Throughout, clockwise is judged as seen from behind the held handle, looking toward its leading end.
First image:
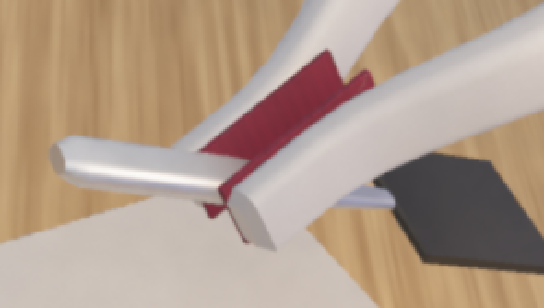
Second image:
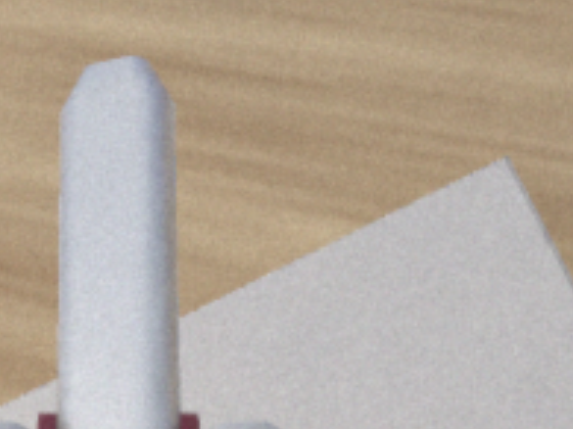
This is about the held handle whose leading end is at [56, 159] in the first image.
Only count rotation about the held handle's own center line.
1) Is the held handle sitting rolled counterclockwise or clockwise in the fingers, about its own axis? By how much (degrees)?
24 degrees counterclockwise
